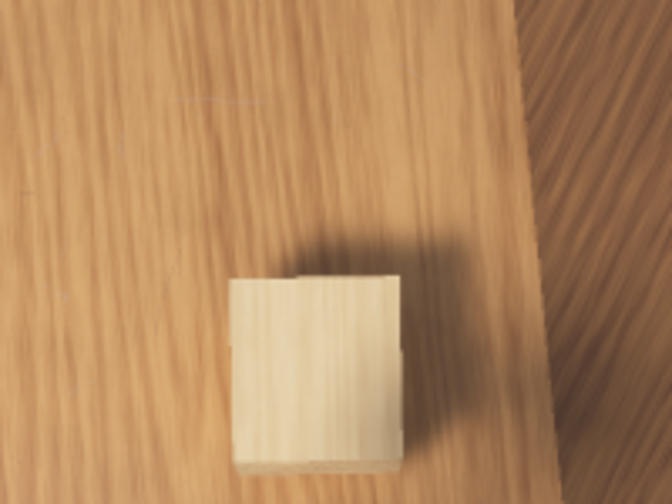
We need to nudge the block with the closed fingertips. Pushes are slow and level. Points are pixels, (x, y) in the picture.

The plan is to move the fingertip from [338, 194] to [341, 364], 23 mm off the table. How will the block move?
It slides, and turns clockwise by about 25° (seen from above).
